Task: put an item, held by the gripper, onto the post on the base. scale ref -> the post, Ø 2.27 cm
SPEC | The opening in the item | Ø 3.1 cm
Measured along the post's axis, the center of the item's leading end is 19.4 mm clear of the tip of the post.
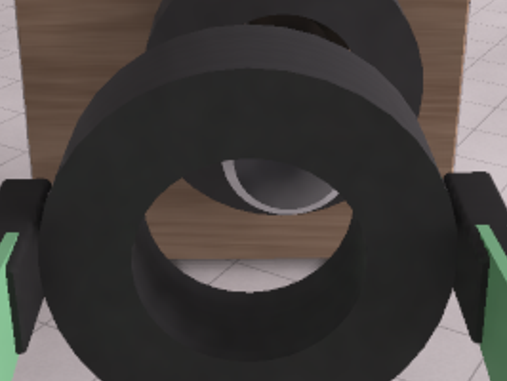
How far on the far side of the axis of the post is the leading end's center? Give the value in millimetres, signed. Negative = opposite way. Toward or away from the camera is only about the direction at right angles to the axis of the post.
-2.6

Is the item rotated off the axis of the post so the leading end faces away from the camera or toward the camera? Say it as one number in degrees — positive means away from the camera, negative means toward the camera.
0

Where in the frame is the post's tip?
(289, 160)

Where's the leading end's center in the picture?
(249, 202)

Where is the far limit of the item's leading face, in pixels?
(259, 356)

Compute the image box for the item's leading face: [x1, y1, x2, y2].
[60, 25, 434, 355]

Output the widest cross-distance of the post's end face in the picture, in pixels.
112

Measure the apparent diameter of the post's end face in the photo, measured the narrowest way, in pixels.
101

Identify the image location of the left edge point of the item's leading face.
(62, 213)

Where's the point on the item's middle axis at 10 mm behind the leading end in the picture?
(249, 236)

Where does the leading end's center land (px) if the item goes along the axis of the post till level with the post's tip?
(248, 148)

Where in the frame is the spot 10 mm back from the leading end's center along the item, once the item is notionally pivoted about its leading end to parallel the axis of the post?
(249, 236)
